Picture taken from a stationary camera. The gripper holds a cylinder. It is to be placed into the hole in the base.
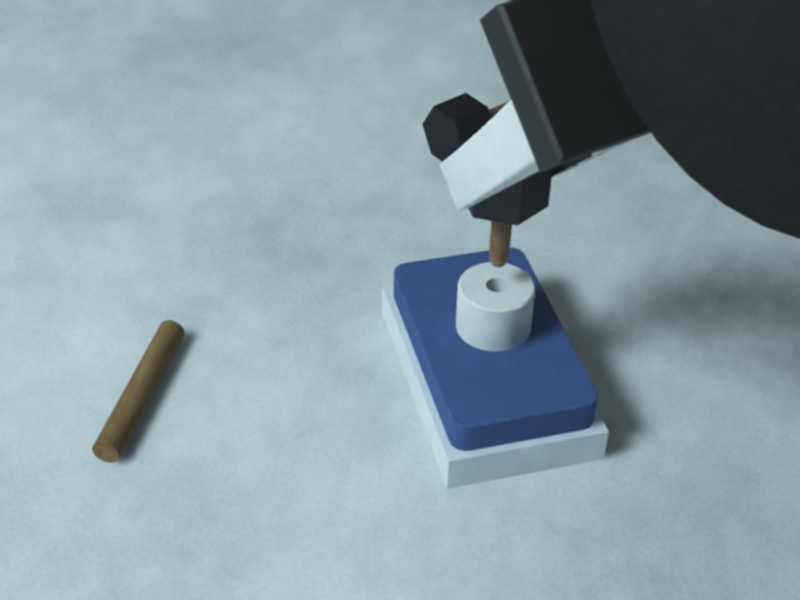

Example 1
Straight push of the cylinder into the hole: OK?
Yes. It's lined up and straight, so push it straight in.
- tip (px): (498, 262)
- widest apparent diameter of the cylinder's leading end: 14 px
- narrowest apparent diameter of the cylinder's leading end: 9 px
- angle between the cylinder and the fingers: 43.7 degrees
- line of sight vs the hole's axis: 50.1 degrees
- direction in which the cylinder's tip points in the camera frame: [-0.02, 0.75, 0.66]
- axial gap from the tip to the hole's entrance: 6.3 mm
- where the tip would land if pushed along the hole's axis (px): (496, 285)
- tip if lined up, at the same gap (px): (498, 262)
